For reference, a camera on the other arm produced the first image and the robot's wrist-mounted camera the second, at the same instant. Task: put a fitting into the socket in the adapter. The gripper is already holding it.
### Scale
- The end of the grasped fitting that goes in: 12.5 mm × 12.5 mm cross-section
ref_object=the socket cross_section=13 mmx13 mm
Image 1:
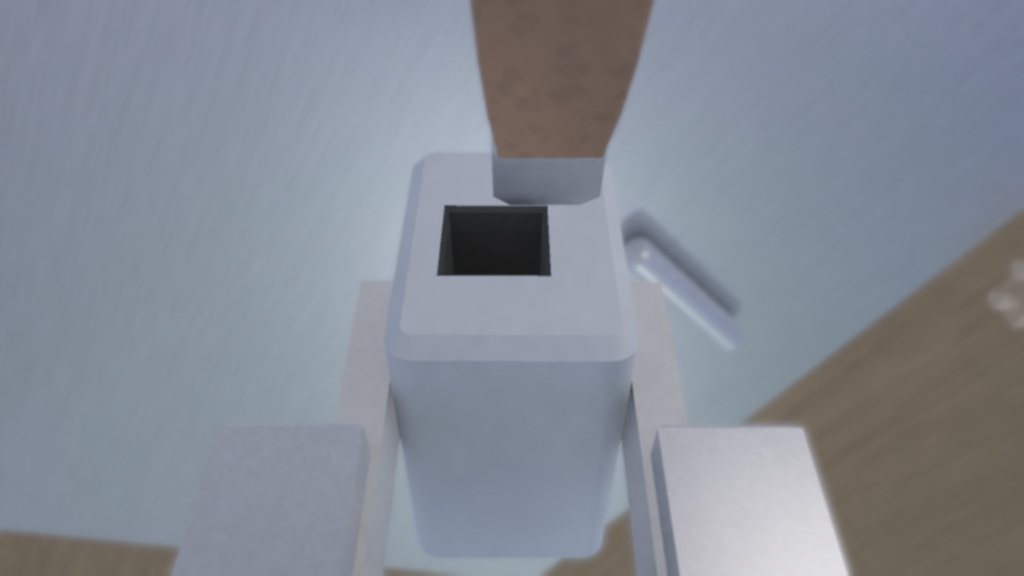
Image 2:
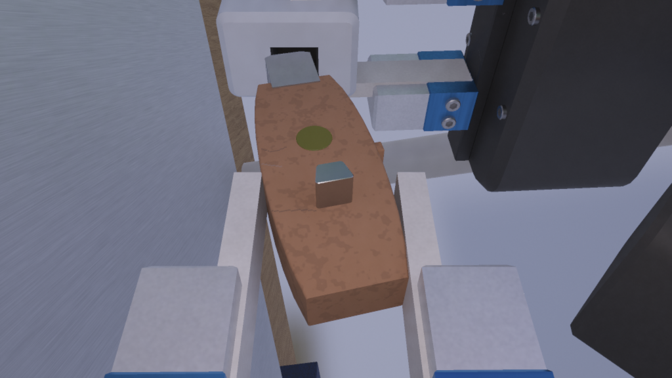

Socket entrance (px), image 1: (495, 238)
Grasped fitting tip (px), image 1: (544, 178)
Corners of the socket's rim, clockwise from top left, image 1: (448, 208), (542, 208), (545, 272), (442, 272)
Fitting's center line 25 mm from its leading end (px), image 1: (552, 6)
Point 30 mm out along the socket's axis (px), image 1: (491, 17)
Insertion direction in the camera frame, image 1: [0.00, 0.72, 0.69]
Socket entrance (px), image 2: (295, 67)
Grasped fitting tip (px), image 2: (286, 66)
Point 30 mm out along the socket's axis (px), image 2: (290, 133)
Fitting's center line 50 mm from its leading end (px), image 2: (325, 195)
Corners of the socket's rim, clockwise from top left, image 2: (272, 49), (315, 49), (316, 84), (276, 84)
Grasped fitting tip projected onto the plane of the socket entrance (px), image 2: (288, 49)
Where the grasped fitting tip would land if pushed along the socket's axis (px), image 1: (542, 230)

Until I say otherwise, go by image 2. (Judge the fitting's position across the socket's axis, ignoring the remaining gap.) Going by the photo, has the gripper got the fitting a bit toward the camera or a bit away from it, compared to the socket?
A bit toward the camera, 6.0 mm.

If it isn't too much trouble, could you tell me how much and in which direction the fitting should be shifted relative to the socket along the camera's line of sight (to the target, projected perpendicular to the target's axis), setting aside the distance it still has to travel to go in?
6.0 mm away from the camera

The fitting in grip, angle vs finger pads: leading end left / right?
Left

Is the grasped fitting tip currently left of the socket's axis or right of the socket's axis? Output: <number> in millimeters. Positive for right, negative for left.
-2.6

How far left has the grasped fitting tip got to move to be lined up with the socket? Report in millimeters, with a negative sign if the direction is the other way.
-2.6

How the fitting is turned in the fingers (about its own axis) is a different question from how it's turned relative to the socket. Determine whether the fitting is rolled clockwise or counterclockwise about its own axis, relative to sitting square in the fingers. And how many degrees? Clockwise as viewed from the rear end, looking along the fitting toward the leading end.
0.0 degrees

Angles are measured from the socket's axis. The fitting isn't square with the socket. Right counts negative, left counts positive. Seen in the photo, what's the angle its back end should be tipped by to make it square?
13.0°

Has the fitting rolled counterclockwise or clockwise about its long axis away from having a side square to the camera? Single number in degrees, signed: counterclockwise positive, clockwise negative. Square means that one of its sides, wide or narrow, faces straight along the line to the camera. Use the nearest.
-10.3

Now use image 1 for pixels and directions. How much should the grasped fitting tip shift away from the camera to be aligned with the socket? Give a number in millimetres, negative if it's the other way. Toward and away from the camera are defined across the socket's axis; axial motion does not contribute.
-1.9

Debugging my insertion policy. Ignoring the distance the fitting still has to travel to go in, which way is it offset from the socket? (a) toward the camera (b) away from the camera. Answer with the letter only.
b
